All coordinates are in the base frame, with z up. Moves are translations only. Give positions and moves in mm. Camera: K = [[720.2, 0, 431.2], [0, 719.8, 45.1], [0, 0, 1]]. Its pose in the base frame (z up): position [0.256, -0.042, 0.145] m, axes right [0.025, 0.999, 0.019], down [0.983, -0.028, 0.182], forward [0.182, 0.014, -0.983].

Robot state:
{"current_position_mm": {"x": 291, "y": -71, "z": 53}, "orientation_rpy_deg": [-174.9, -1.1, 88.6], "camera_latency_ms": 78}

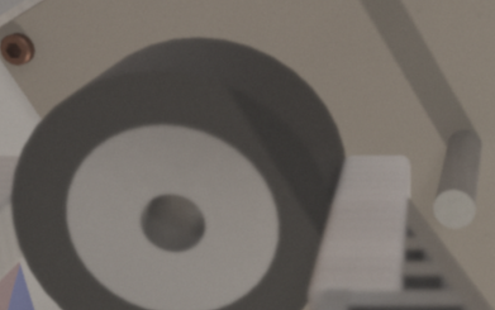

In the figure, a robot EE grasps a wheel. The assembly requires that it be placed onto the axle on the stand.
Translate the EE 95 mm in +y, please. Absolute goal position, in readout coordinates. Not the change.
{"x": 291, "y": 24, "z": 53}
